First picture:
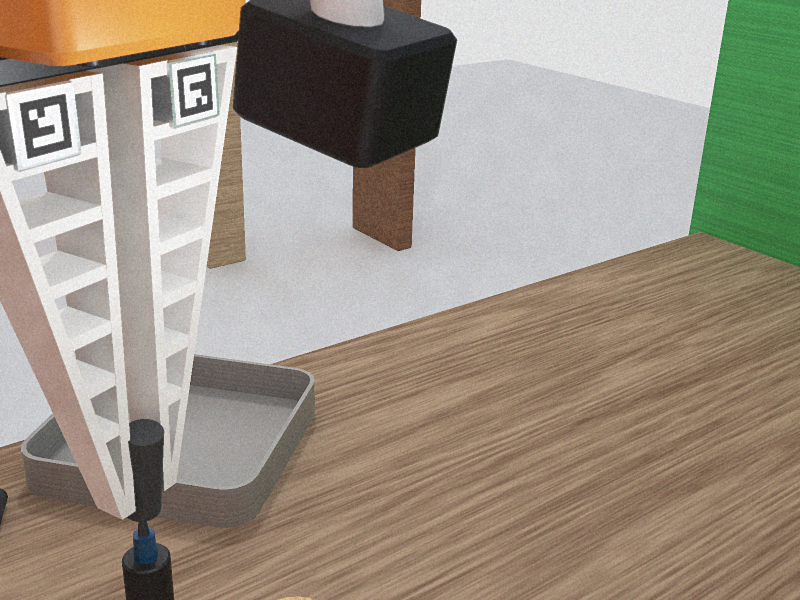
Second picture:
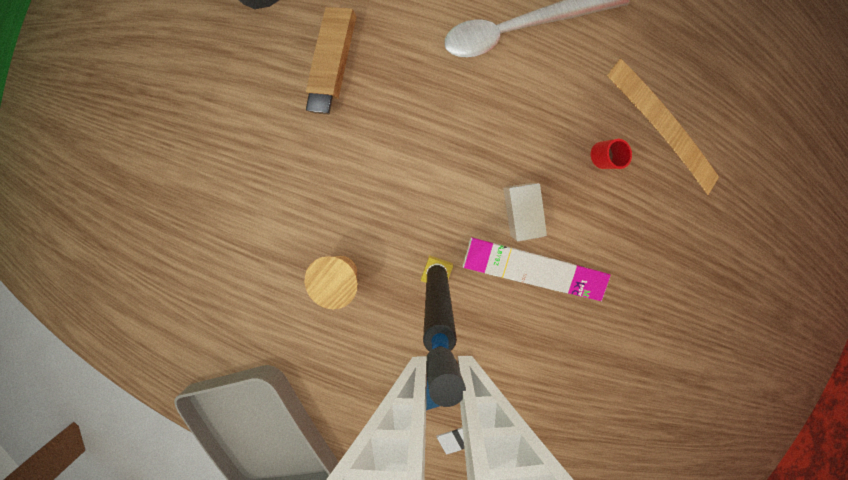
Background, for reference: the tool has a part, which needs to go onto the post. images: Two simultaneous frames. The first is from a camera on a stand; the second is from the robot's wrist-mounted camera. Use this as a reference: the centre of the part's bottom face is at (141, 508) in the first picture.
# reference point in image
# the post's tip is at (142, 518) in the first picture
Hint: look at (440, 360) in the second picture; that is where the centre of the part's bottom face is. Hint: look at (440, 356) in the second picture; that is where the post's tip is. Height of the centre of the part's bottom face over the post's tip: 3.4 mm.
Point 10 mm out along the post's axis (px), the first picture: (139, 490)
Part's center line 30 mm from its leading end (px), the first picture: (143, 432)
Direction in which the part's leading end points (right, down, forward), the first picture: [-0.17, 0.82, 0.54]
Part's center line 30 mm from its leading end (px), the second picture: (447, 390)
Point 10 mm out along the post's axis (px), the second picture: (441, 369)
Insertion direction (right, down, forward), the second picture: [0.02, -0.17, 0.98]
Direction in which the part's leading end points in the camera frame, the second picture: [-0.03, 0.02, 1.00]
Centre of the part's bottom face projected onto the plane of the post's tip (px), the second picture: (439, 356)
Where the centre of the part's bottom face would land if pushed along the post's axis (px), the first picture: (142, 518)

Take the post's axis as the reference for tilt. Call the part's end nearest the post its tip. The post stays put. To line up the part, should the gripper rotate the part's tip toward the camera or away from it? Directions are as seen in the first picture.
Rotate the tip 11° toward the camera.

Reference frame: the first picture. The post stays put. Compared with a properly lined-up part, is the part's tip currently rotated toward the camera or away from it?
The tip is rotated 11° away from the camera.

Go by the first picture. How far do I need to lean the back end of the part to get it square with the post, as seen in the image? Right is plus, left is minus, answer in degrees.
-5°

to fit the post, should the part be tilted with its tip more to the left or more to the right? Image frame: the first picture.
right
